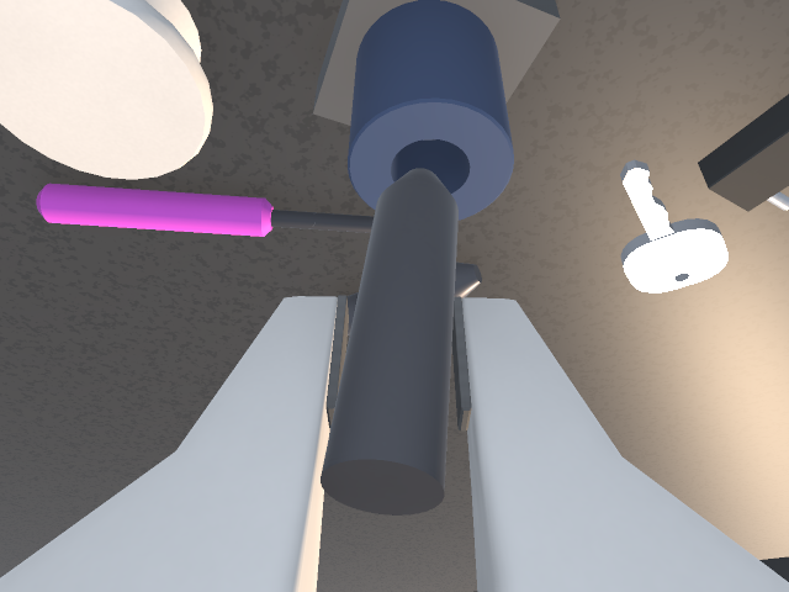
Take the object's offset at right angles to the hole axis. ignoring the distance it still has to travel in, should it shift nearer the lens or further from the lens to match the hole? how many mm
further from the lens, 0.8 mm
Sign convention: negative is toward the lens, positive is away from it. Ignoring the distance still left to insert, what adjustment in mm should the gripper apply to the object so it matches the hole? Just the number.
0.8
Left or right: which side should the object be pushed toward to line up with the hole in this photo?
right
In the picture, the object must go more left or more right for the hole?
More right
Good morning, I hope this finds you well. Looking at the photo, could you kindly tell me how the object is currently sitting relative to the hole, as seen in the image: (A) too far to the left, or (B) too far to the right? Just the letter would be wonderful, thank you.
A
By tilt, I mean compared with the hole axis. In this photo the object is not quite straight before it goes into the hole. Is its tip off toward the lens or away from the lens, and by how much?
Away from the lens, 8°
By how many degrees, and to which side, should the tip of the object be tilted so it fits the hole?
5° to the left
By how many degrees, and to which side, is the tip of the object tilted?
5° to the right
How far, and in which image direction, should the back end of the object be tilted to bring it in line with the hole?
5° to the right
